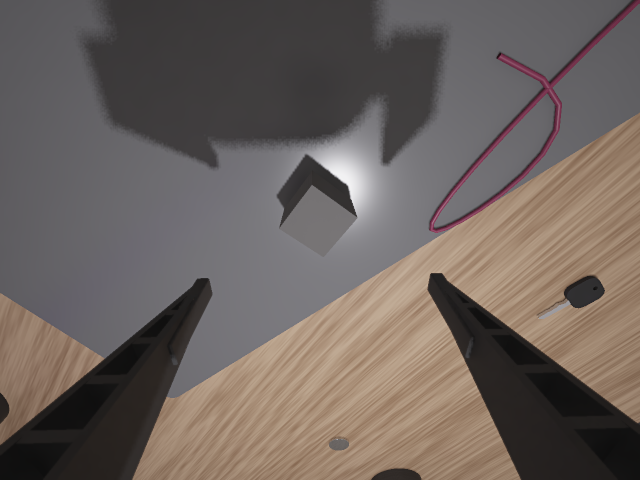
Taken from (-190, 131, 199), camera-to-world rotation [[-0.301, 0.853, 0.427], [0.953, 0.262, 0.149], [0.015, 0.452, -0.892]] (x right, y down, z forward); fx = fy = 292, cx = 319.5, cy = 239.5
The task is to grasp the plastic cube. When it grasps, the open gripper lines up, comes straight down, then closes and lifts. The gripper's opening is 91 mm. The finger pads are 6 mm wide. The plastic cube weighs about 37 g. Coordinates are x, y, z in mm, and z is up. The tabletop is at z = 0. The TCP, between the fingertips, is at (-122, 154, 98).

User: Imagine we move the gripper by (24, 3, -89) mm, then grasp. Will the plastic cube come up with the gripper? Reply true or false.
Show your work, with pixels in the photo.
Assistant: Open fingertips: (249, 240) and (374, 237)
Their height above the table: 9 mm
Way in: clear.
The fingers overlap it by 26 mm from their tips.
They meet a corner or a slope.
That's too steep for friction to hold.
Answer: false

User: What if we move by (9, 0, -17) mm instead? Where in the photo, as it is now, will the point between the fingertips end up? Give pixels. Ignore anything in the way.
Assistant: (313, 278)

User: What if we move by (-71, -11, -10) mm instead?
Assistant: (351, 95)
